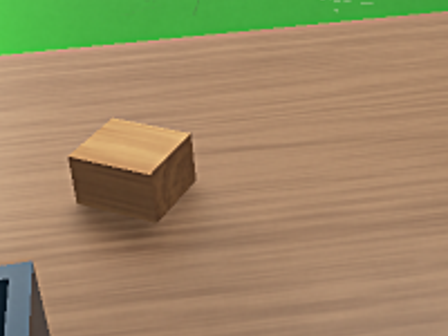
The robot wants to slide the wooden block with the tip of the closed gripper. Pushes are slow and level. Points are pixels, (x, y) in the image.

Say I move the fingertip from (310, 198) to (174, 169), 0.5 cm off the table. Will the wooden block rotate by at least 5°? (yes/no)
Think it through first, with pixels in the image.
In the image, it goes mostly left.
The center of mass is at (133, 168). Projected to the push's height, it's at (134, 176).
The push's line passes above the center of mass.
Pushing left, above the center of mass, turns it counterclockwise.
Answer: yes
